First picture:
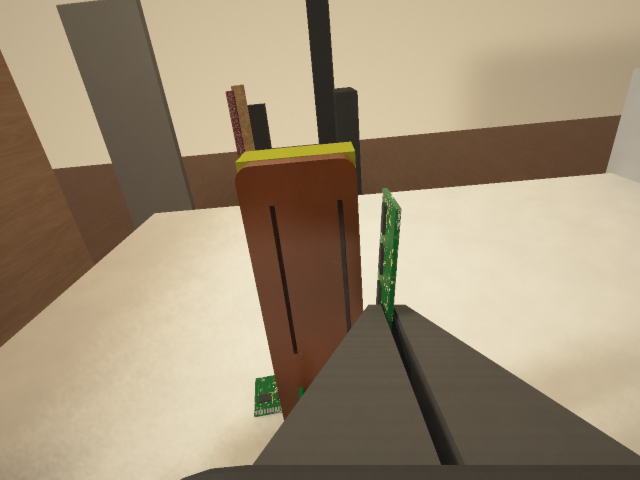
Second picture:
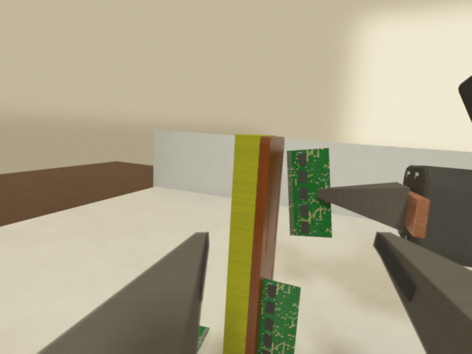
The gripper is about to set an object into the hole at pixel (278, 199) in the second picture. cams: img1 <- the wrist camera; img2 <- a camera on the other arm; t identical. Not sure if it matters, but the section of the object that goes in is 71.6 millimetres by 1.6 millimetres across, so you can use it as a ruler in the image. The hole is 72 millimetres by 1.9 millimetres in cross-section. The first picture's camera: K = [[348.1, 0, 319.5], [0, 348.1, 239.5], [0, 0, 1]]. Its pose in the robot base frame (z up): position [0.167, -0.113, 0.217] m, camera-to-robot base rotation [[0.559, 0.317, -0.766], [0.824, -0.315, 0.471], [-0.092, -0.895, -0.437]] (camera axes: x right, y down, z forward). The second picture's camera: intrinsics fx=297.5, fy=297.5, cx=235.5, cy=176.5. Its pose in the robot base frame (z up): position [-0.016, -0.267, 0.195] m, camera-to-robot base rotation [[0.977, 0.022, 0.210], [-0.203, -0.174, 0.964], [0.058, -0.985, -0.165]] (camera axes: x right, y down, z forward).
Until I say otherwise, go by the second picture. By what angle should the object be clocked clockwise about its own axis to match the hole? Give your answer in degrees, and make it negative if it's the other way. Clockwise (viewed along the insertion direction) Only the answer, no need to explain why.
-5
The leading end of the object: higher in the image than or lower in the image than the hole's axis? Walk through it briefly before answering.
Leading end at (288,193), hole at (278,199)
Gap along the axis ≈ 5.4 mm
Pushed straight in, it lands at (282,192)
Its miss has a component of 7.9 px up in the image
Scale that way ≈ 1.2 px/mm
Offset = 7.9 / 1.2 = 6.6 mm
So: higher
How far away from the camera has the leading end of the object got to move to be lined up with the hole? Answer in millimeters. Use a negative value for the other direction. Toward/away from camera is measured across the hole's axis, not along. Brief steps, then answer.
The second picture: leading end at (288,193), hole at (278,199)
The first picture: leading end at (379,280), hole at (345,283)
Let g be the gap along the axis, d the offset away from the second picture's camera, and s the offset downward in the second picture
s ≈ -6.6 mm
In the second picture it looks 7.9 mm out along the axis: 0.97 g + 0.22 d = 7.9
In the first picture it looks 13.0 mm across the axis (right is positive): 0.97 d - 0.26 s = 13.0
Solving: g = 5.5 mm, d = 11.6 mm
So: -11.6
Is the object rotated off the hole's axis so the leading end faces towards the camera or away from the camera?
away
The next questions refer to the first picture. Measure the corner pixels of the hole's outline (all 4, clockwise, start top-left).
(337,203), (342,202), (352,347), (348,348)
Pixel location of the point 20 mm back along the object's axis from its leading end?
(384,304)
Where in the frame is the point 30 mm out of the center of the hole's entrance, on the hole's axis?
(351,333)
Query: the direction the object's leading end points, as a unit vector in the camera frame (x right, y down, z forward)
[0.07, -0.30, 0.95]
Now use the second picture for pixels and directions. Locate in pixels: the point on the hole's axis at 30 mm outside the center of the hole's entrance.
(315,205)
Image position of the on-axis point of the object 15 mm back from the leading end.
(306,193)
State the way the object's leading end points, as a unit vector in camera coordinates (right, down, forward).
[-0.90, 0.03, 0.44]
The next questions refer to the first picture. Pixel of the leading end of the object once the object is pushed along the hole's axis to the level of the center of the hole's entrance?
(377,272)
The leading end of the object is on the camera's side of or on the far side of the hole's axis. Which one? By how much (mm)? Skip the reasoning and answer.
2.2 mm to the camera's side
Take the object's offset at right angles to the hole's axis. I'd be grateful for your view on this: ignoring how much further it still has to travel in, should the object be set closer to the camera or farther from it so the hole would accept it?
farther
